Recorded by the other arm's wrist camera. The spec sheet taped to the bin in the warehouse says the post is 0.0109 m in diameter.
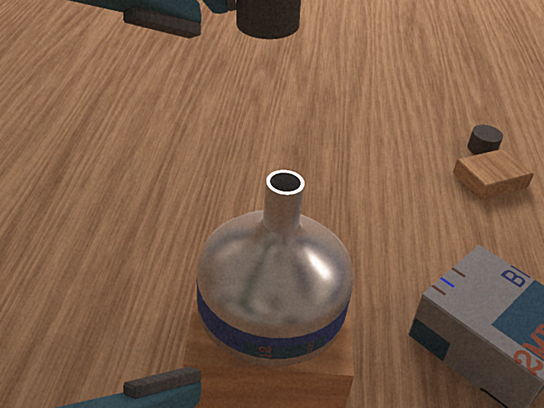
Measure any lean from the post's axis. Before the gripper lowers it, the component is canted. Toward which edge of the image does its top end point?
Left

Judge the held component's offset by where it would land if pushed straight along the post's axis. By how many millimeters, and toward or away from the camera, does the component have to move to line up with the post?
24.3 mm toward the camera.

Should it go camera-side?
Yes.

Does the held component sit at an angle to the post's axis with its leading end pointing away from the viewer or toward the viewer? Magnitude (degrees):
1° away

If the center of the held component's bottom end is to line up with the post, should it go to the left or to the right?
Right

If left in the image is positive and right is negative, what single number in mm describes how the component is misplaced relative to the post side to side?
+8.7 mm
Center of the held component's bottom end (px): [267, 25]
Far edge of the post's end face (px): [286, 170]
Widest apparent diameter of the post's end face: 39 px
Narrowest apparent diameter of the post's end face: 24 px
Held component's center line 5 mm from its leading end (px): [268, 7]
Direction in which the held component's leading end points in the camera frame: [-0.03, 0.75, 0.66]
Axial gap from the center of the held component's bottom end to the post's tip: 34.5 mm
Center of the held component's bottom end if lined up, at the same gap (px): [297, 71]
